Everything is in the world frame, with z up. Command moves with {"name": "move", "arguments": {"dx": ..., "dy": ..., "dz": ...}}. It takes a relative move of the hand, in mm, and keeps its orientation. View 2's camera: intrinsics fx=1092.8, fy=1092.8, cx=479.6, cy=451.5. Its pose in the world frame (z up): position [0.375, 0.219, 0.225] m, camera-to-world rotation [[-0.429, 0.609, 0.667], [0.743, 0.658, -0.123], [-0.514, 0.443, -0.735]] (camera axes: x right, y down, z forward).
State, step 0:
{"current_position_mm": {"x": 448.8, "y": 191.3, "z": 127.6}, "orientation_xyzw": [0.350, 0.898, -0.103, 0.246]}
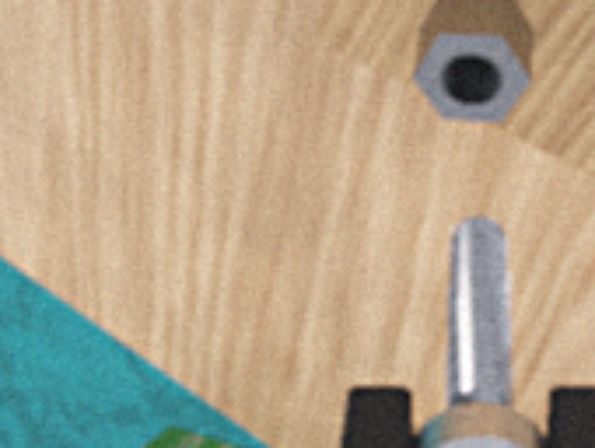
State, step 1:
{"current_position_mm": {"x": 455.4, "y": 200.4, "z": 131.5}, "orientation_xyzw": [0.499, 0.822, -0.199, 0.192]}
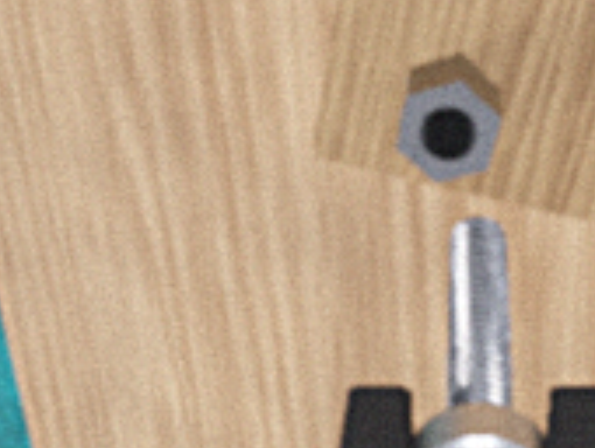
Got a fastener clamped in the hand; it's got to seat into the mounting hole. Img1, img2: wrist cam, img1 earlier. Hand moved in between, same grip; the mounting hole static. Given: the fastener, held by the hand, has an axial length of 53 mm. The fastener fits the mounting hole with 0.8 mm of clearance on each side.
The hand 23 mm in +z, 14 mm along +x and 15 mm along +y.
{"name": "move", "arguments": {"dx": 14.0, "dy": 15.0, "dz": 23.0}}
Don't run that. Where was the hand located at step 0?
{"x": 448.8, "y": 191.3, "z": 127.6}
